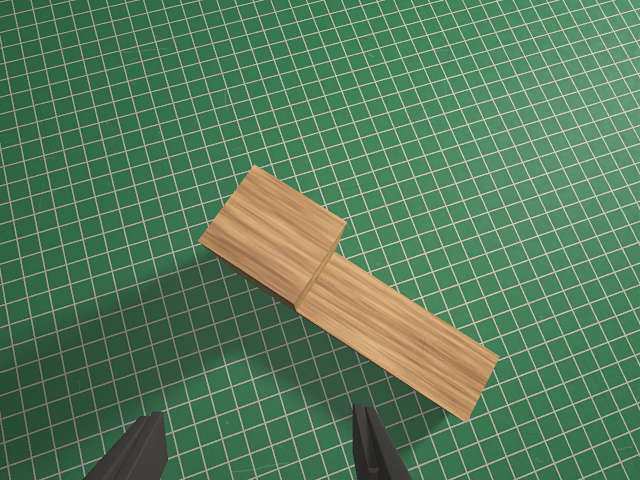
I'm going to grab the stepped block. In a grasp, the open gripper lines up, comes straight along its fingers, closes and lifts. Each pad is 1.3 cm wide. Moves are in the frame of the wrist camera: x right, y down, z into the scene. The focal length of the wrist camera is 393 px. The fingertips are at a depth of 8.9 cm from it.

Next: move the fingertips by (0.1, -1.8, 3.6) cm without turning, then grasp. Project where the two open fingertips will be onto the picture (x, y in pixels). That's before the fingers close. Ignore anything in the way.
(214, 320) and (346, 316)

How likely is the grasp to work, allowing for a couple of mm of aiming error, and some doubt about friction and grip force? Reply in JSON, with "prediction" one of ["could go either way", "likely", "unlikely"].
{"prediction": "unlikely"}
